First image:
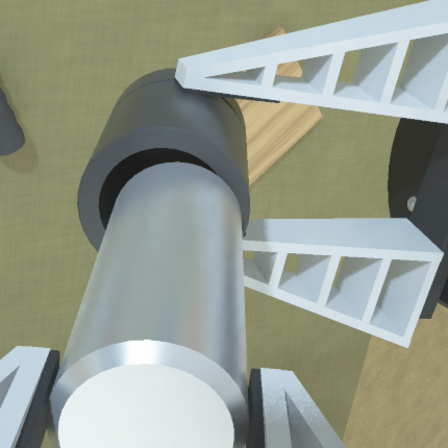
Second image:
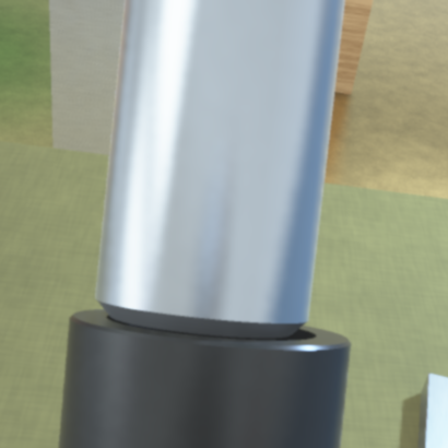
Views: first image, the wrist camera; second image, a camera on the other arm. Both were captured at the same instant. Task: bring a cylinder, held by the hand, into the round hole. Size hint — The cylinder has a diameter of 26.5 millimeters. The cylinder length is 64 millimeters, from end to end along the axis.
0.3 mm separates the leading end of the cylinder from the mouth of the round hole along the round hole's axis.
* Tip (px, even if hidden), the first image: (178, 217)
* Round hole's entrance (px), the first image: (164, 208)
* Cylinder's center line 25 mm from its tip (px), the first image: (169, 279)
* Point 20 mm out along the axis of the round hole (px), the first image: (155, 256)
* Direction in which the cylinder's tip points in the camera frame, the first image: [-0.03, -0.37, 0.93]
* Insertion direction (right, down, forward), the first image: [-0.02, -0.39, 0.92]
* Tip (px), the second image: (201, 324)
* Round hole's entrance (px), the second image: (212, 325)
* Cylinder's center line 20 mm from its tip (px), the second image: (218, 163)
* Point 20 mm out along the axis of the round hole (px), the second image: (227, 169)
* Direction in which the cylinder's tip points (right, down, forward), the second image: [-0.11, 0.99, 0.05]
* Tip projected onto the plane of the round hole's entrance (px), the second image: (201, 326)
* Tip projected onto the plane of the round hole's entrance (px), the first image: (178, 216)

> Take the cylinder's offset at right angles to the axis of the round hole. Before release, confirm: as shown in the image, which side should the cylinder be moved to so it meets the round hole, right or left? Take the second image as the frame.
Right

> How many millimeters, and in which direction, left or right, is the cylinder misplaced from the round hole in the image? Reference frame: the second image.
1.4 mm, left

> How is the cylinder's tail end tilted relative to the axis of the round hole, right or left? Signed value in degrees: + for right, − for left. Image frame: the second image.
1

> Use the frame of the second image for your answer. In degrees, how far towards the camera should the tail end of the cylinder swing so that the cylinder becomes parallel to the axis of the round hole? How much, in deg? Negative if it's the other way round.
0

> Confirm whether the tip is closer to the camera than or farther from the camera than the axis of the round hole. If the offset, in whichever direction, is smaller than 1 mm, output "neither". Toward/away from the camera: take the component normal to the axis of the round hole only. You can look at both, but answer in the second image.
Closer

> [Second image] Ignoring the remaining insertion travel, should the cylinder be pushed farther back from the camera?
Yes.

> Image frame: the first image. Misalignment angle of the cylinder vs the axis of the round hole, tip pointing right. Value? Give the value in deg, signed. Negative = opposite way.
0
